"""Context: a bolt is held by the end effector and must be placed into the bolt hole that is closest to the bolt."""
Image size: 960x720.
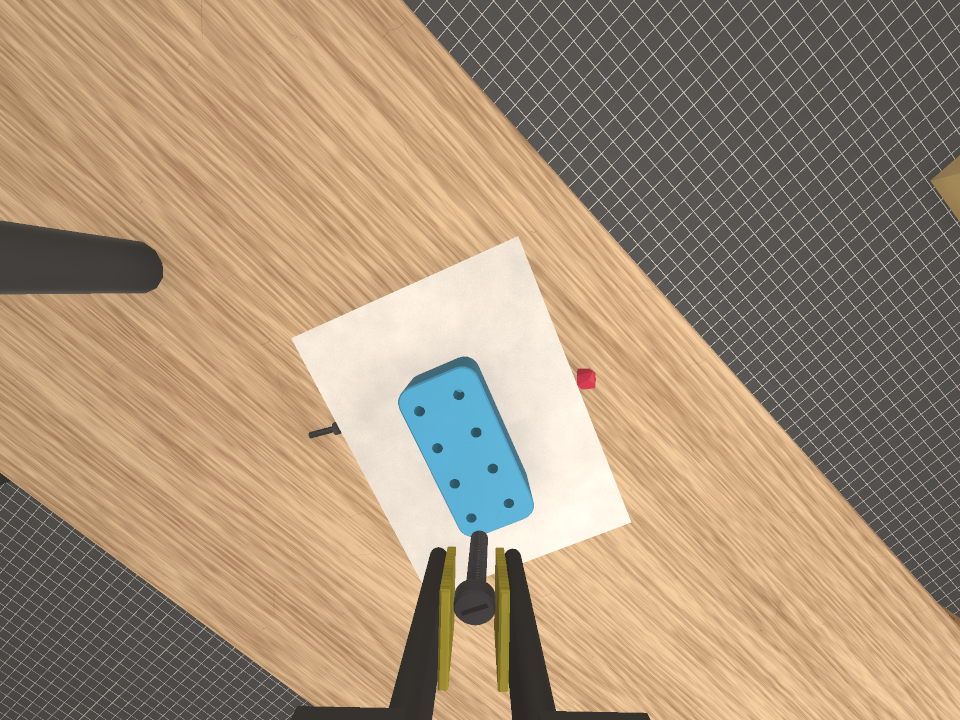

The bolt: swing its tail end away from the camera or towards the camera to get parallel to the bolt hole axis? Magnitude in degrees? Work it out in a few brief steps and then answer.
If it were straight, the bolt would be seen about 37° from end-on
It's seen about 39° from end-on
Its tail end leans 39 - 37 = 2° away from the camera, so its tip points towards the camera
=> Towards, 2 degrees
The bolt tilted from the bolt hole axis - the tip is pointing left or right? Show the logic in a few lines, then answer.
Tip at [479, 537]
20 mm back along its center line: [475, 586]
If it were straight, that would be at [479, 584]
The difference has a component of 3.3 px left
At about 3.51 px/mm, that's 3.3 / 3.51 = 0.9 mm
Its tail end leans asin(0.9 / 20) = 3° that way, so its tip points right
=> Right
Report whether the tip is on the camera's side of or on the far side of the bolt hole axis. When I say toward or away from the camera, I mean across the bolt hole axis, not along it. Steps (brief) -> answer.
Tip at [479, 537], bolt hole at [476, 432]
Gap along the axis ≈ 88.8 mm
Pushed straight in, it lands at [480, 434]
Its miss has a component of 2.3 px away from the camera
Scale that way ≈ 1.62 px/mm
Offset = 2.3 / 1.62 = 1.4 mm
=> Far side
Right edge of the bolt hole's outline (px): [481, 432]
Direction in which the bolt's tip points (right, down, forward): [0.05, -0.22, 0.97]
